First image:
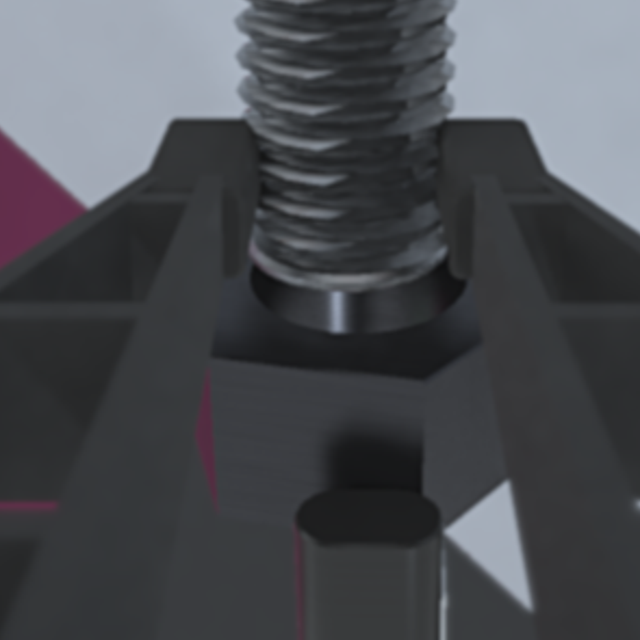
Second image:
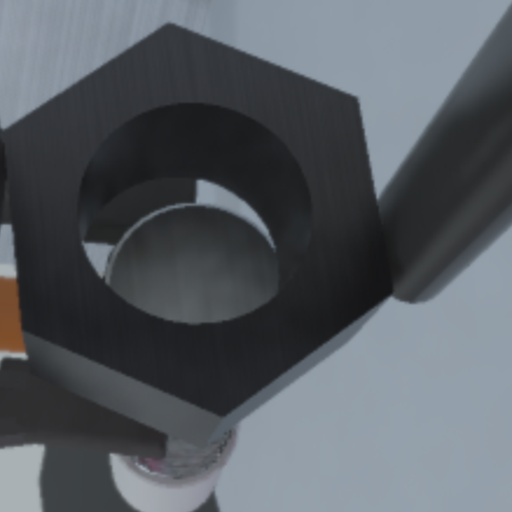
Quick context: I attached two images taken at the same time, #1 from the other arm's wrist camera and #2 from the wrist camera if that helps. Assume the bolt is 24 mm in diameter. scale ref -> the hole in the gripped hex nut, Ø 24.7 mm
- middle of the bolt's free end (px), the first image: [348, 246]
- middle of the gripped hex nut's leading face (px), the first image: [358, 272]
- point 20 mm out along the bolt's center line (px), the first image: [349, 397]
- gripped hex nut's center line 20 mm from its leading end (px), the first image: [360, 419]
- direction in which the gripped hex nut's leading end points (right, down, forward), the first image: [-0.01, -0.93, -0.37]
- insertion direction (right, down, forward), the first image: [-0.01, -0.94, -0.33]
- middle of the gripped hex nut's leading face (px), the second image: [178, 270]
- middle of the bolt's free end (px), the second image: [196, 287]
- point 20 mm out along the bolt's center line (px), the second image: [206, 230]
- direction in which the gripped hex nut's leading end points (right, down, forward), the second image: [-0.01, 0.26, 0.97]
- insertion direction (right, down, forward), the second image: [0.04, 0.27, 0.96]
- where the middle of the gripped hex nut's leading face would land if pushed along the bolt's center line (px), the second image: [177, 276]
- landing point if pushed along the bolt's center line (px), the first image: [358, 256]
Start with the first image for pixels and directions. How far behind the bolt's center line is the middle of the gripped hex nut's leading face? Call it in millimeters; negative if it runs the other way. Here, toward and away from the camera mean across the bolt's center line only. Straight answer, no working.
-2.5
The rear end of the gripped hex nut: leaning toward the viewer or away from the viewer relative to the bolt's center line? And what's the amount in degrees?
away, 3°
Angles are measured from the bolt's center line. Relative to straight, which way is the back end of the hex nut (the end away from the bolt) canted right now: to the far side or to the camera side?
Far side
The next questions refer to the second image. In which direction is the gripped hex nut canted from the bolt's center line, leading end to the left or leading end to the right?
left
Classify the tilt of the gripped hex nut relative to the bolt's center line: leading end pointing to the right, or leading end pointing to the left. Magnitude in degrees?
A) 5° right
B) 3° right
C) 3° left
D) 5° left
C
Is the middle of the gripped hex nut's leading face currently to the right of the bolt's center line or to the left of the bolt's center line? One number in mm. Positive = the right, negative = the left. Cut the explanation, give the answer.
-2.5
